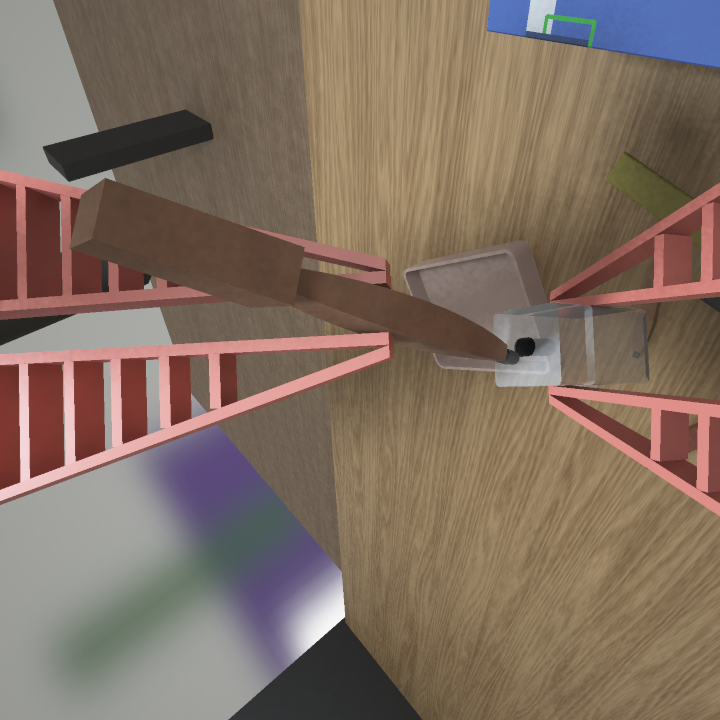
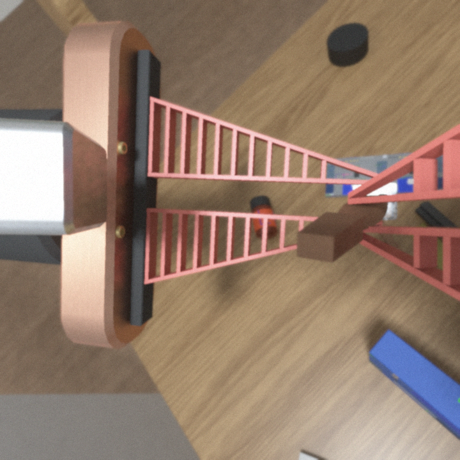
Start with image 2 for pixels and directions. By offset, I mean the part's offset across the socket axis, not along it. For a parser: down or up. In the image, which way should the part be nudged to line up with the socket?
down
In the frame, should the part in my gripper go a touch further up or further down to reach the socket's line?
down
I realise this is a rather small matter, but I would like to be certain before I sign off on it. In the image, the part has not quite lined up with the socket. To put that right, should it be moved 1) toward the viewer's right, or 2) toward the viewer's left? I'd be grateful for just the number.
2
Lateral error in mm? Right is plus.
3 mm
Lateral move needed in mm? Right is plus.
-3 mm
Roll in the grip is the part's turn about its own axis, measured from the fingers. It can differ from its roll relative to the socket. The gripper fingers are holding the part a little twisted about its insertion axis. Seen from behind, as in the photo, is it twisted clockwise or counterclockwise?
Clockwise
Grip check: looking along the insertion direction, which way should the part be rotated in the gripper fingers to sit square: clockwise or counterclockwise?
Counterclockwise
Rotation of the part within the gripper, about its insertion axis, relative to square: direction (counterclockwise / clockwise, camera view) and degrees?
clockwise, 6°
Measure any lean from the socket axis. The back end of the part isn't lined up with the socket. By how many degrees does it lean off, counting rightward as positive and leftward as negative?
-14°
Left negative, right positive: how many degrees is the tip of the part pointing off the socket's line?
14°
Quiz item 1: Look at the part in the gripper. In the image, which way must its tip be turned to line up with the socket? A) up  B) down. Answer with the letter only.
B
